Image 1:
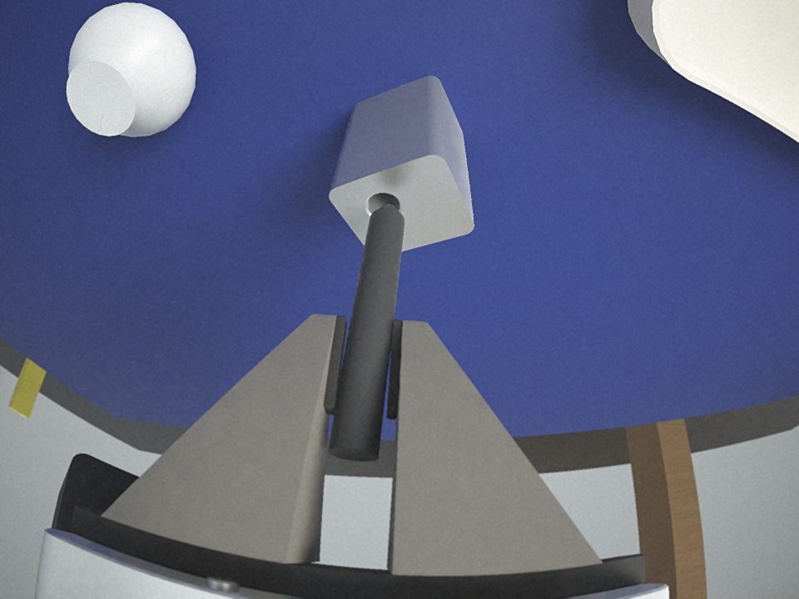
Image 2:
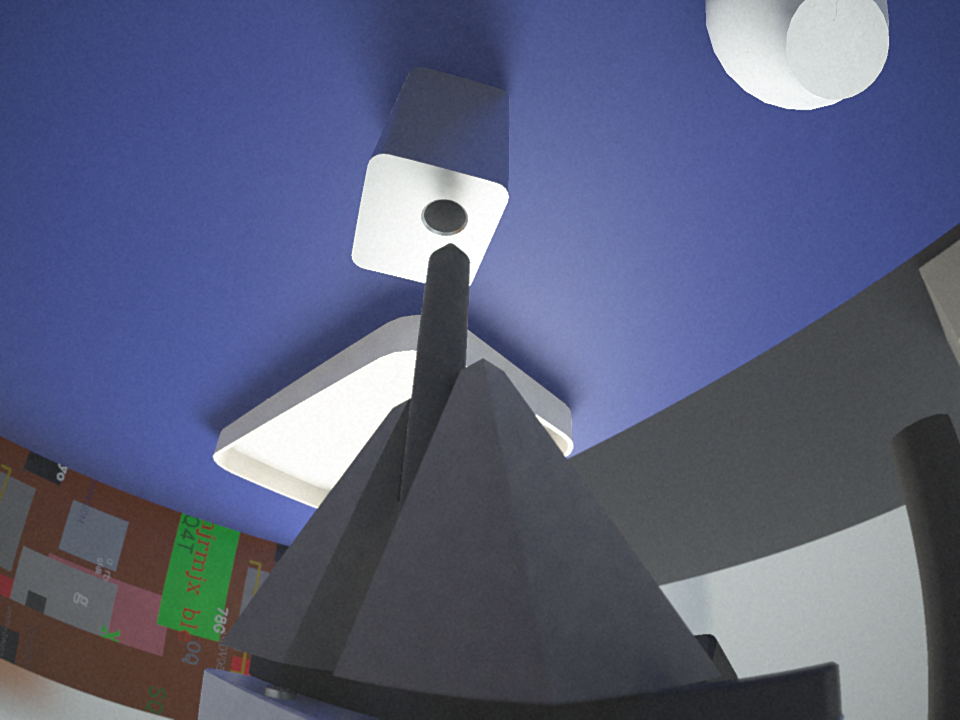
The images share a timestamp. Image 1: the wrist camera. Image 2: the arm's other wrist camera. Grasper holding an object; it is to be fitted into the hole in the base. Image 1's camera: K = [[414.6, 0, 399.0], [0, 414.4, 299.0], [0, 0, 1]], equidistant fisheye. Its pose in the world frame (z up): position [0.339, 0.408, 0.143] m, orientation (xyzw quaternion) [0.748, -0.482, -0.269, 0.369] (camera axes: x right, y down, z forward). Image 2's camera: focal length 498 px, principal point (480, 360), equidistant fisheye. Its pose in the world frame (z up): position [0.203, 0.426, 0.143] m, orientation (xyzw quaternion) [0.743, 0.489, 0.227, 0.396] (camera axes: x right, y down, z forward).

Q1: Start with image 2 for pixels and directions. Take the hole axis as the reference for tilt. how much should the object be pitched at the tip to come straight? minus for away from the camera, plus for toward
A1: +2°
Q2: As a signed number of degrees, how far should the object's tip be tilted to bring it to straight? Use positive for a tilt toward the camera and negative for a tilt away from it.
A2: +2°
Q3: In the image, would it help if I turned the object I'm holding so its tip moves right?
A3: Yes
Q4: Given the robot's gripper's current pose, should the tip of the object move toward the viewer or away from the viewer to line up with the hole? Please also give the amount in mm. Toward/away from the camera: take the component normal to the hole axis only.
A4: toward, 4 mm
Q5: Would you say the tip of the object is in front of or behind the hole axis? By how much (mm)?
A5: behind, 4 mm
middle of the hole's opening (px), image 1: (383, 207)
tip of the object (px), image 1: (389, 207)
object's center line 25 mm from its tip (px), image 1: (378, 277)
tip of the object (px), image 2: (450, 246)
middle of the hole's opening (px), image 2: (444, 218)
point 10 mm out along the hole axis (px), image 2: (439, 246)
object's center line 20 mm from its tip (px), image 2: (445, 310)
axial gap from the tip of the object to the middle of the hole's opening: 5 mm
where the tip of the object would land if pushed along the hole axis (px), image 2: (452, 233)
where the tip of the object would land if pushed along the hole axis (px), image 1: (390, 196)
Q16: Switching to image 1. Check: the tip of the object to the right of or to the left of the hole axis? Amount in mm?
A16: right, 2 mm
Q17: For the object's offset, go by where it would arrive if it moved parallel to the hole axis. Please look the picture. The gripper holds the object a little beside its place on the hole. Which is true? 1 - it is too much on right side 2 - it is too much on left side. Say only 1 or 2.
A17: 1
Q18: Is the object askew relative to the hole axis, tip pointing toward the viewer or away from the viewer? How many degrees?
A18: 0°
